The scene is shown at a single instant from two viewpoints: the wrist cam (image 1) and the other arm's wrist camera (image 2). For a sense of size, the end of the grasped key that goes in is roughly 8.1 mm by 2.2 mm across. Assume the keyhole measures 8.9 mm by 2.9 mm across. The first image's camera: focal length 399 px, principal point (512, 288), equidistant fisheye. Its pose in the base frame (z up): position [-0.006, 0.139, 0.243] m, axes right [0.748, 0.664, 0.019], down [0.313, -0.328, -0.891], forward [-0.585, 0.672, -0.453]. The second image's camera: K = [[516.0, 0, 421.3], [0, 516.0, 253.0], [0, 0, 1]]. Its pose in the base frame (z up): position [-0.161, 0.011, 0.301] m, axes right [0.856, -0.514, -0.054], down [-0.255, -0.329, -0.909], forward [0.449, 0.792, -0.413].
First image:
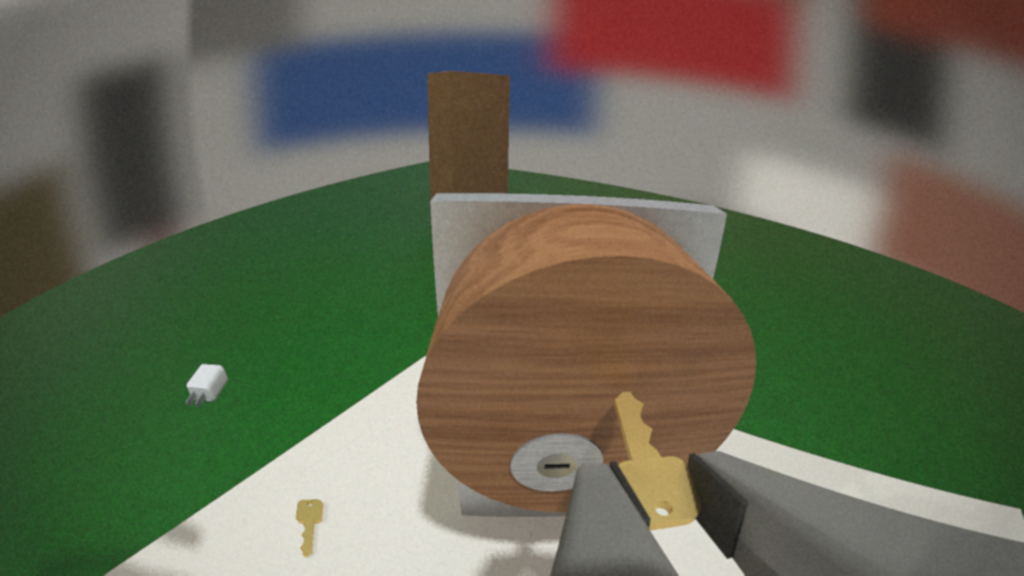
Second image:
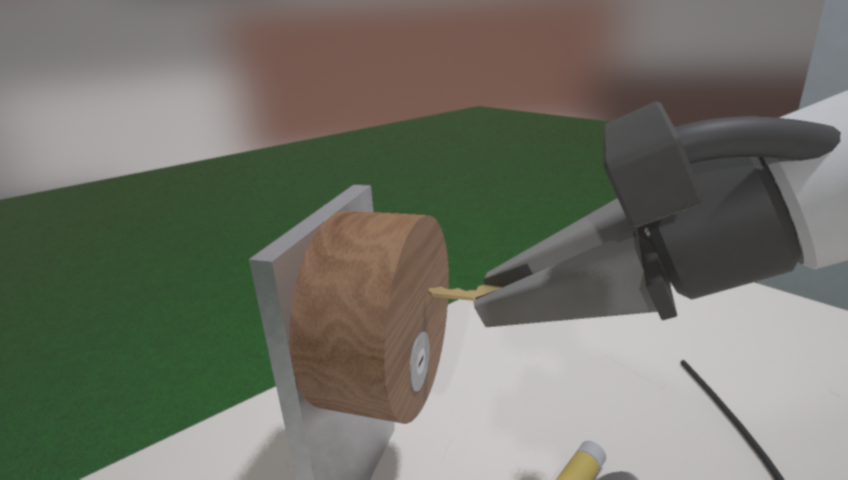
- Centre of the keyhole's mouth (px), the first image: (557, 466)
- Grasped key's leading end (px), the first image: (625, 394)
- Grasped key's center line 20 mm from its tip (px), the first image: (642, 445)
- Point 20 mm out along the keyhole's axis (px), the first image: (561, 514)
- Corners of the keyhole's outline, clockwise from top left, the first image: (544, 463), (570, 463), (569, 468), (543, 468)
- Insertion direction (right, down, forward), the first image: [0.00, -0.45, 0.89]
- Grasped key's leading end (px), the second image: (429, 290)
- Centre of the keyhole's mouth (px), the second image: (420, 361)
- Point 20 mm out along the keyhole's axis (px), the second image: (456, 366)
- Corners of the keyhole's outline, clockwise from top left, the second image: (423, 354), (423, 358), (418, 368), (418, 364)
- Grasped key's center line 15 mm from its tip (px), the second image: (455, 293)
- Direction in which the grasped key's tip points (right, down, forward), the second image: [-0.95, -0.08, 0.29]
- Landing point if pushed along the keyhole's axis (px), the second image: (426, 290)
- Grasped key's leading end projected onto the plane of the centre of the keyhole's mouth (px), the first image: (624, 391)

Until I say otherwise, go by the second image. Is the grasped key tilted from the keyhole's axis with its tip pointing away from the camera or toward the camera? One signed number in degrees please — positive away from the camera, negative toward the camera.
0
